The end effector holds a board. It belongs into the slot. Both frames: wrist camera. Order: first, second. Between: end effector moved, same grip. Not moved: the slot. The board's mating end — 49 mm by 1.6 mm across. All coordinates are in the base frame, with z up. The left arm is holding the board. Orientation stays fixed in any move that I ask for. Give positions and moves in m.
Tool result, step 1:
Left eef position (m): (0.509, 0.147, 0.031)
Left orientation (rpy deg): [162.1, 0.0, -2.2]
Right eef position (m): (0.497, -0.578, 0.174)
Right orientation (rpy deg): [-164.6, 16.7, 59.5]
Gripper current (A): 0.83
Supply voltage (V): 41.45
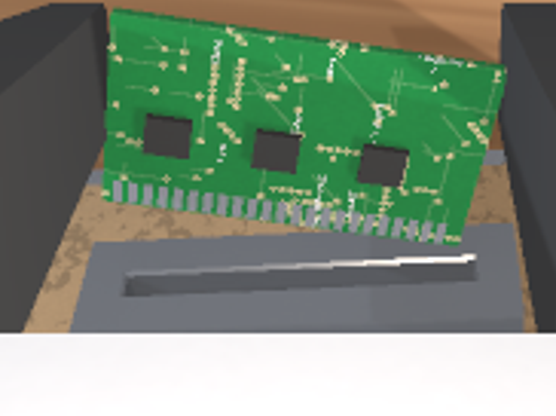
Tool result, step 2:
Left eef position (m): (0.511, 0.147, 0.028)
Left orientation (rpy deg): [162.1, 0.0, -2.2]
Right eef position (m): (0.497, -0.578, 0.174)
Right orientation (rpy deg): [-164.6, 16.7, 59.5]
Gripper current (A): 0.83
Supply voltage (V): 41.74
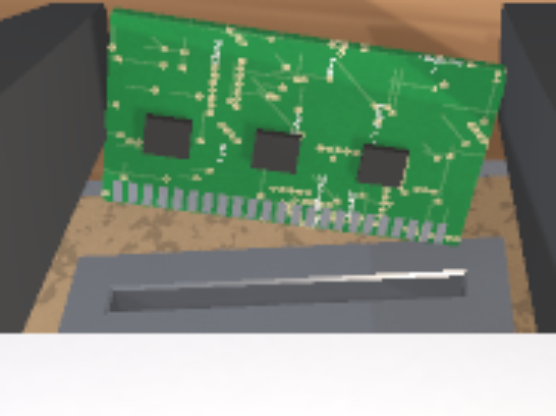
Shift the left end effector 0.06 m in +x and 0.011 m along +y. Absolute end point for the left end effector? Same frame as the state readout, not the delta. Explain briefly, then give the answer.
Now at (0.511, 0.147, 0.028)
Move by (0.060, 0.011, 0.000)
x: 0.511 + 0.060 = 0.571
y: 0.147 + 0.011 = 0.158
z: 0.028 + 0.000 = 0.028
Answer: (0.571, 0.158, 0.028)
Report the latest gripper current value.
0.83 A
